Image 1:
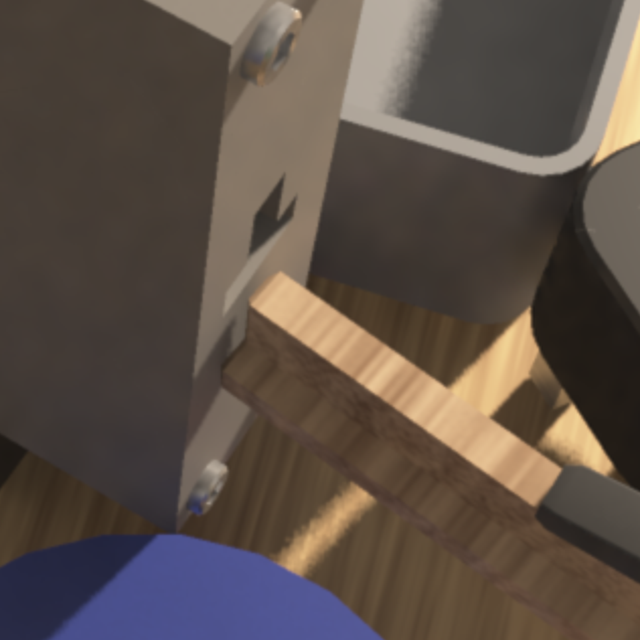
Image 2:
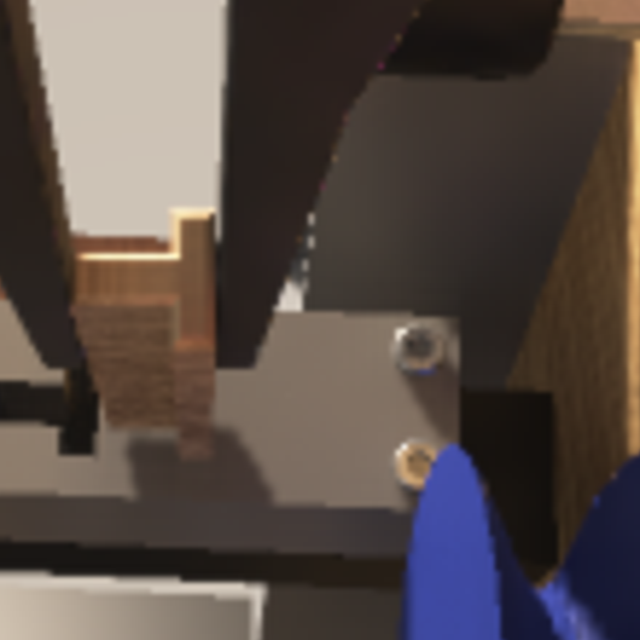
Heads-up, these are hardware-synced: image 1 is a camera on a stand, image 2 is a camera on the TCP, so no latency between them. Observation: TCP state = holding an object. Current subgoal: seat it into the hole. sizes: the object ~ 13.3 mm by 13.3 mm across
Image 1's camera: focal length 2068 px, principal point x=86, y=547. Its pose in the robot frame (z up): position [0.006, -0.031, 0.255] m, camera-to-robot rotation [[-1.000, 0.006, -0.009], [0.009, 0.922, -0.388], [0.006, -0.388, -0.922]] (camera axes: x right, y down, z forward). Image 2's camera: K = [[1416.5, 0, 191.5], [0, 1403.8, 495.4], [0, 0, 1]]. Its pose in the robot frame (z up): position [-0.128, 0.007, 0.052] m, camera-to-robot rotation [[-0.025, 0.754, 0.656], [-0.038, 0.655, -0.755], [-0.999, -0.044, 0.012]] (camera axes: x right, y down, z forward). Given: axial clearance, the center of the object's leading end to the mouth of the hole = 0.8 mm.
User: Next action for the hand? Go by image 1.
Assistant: Tilt the object's tail end 6° toward the top of the picture and 3° to the far side, pivoting on its tip. Turn it 3° clockwise, as seen from its tail end. Move the object 7.8 mm toward the top of the picture and 13.1 mm to the near side. Then push it straight in.
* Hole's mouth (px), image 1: x=264, y=231
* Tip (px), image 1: x=255, y=313
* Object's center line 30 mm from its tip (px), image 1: x=482, y=474
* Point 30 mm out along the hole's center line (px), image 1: x=524, y=374
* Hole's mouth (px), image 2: x=45, y=403
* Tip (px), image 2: x=160, y=410
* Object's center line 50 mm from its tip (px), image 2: x=146, y=300
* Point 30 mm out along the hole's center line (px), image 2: x=18, y=315
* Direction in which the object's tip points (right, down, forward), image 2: [0.00, 0.16, 0.99]
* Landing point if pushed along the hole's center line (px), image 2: x=160, y=412
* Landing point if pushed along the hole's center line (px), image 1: x=249, y=309

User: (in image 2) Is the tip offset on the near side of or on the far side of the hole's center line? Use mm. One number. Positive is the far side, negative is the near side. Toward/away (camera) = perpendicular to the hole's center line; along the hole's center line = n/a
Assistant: -4.1

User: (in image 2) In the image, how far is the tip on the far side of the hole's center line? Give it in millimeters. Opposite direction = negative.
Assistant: -4.1

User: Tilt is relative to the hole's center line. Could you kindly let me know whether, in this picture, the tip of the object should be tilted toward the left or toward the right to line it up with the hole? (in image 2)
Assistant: The tip should be tilted toward the left.

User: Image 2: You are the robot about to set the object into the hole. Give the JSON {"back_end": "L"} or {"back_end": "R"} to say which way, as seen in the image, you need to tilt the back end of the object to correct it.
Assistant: {"back_end": "R"}
